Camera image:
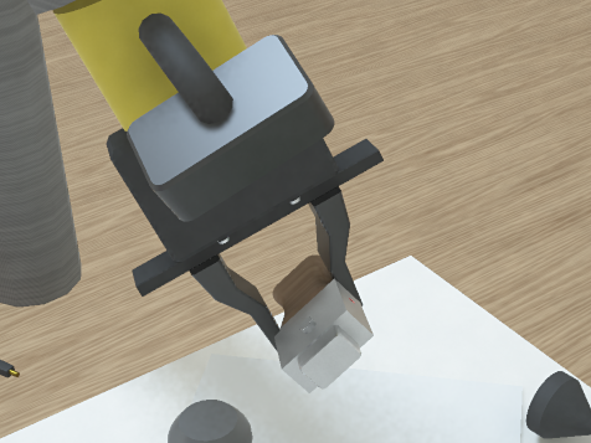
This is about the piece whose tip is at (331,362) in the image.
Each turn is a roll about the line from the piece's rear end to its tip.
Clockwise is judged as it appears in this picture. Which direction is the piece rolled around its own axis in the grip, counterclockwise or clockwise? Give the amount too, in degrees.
Counterclockwise, 17°
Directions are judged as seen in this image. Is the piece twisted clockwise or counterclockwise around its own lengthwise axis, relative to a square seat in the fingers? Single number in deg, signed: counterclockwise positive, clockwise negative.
17
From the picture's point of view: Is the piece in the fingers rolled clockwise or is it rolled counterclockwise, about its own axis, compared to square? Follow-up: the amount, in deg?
Counterclockwise, 17°
